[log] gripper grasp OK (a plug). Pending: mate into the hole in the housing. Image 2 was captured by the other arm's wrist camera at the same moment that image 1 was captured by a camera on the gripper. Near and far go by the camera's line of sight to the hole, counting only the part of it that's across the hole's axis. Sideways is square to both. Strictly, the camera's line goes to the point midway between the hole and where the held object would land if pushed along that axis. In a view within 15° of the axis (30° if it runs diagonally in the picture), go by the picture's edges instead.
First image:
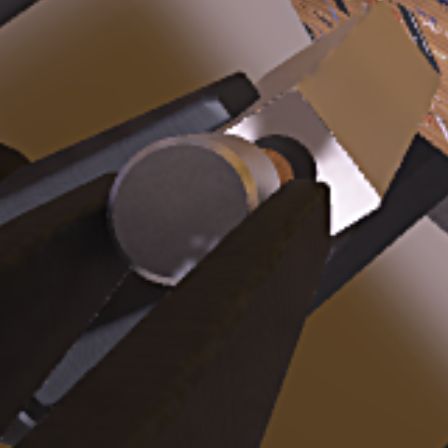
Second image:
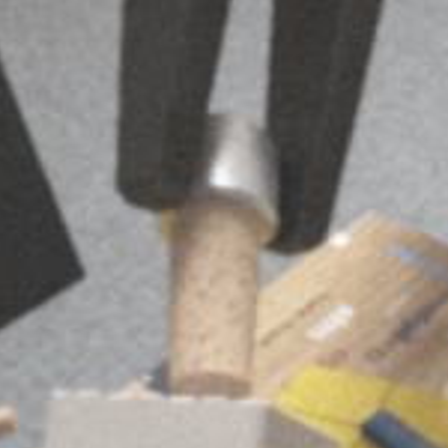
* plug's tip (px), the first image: (260, 181)
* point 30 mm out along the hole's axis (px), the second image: (244, 213)
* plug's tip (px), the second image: (210, 390)
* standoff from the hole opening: 0.45 cm
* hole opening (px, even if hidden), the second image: (216, 425)
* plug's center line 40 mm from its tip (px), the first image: (188, 208)
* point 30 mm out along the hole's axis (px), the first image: (206, 260)
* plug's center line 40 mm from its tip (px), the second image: (218, 163)
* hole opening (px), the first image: (279, 170)
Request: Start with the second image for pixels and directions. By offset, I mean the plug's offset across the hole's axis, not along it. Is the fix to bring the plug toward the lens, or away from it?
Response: Away from the lens, 0.8 mm.
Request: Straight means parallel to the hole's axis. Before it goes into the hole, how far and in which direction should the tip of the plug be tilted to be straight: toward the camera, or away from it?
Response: 21° away from the camera
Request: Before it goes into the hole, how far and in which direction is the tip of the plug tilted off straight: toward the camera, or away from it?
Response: 21° toward the camera
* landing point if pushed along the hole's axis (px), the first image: (269, 170)
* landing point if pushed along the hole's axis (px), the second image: (206, 423)
